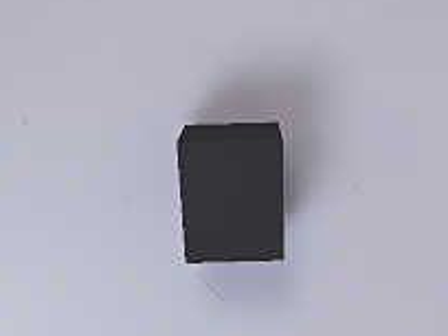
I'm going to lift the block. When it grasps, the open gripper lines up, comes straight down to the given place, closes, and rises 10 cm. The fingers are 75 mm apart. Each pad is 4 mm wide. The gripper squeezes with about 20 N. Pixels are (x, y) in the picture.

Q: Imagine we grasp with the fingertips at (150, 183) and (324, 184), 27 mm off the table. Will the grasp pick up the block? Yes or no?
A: Yes
